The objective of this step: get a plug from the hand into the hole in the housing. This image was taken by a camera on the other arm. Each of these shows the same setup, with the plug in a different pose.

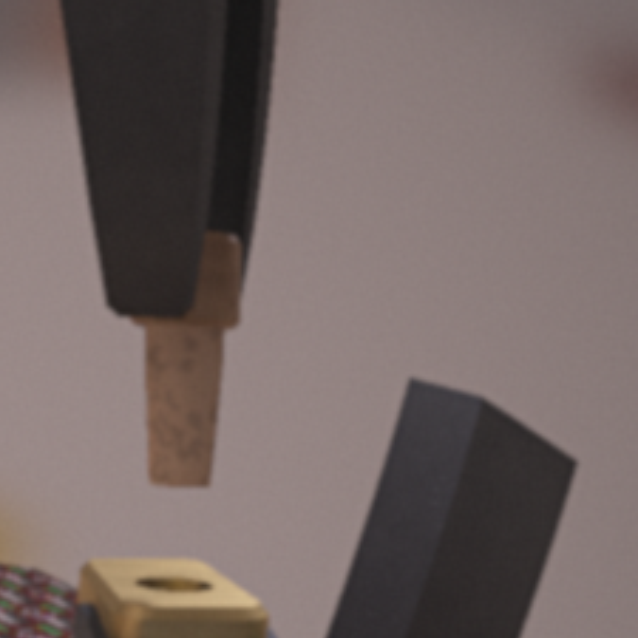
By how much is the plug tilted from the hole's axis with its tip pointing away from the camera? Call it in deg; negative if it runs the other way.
0
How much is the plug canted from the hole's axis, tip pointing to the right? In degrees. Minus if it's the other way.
0
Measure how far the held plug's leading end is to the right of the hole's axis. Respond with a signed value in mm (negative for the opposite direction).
0

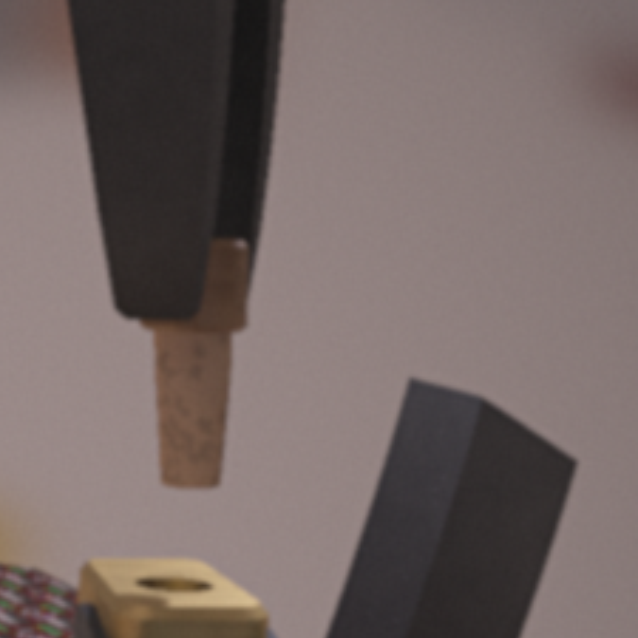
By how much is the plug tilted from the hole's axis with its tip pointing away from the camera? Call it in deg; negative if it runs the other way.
6
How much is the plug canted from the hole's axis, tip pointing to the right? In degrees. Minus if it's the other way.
1
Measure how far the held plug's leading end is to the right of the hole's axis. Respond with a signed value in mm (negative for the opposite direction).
2

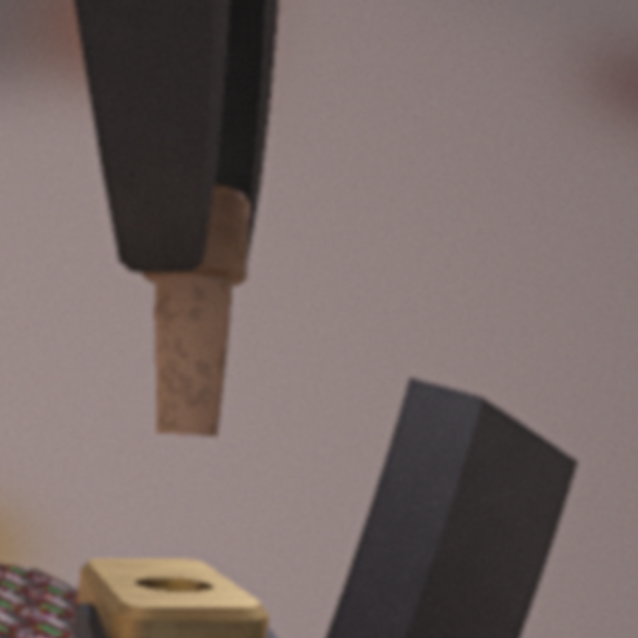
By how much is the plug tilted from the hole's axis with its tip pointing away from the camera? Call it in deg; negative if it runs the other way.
-3
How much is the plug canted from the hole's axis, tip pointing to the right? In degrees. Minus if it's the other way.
-1
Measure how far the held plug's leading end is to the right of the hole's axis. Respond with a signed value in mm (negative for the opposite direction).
1

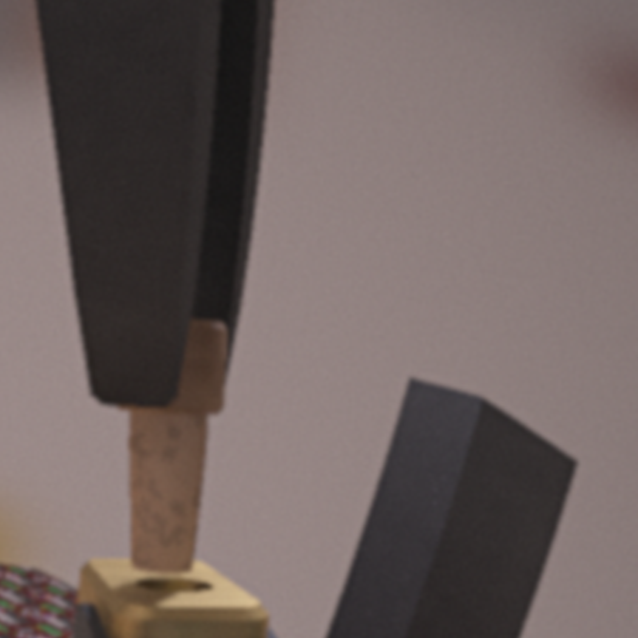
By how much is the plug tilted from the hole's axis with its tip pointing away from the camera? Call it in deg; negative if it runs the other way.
0
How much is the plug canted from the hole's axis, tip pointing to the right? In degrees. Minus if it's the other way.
0
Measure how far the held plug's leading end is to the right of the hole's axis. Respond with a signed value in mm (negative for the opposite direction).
-2
